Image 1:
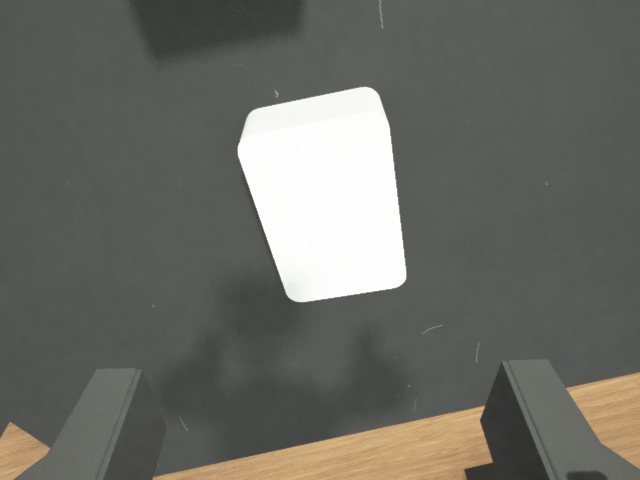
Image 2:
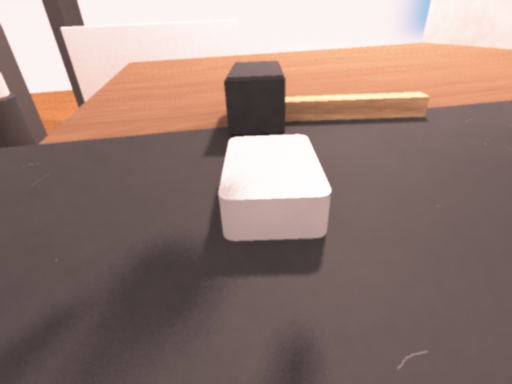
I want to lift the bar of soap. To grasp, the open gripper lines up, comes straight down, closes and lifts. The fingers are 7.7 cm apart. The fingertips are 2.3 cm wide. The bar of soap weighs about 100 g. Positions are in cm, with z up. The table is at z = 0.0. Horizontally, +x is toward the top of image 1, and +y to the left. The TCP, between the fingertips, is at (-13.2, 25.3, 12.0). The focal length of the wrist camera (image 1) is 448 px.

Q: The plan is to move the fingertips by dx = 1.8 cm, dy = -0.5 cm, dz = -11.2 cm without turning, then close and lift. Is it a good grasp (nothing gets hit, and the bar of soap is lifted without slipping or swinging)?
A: Yes.

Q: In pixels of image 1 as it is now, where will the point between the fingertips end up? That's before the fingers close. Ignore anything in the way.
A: (330, 124)
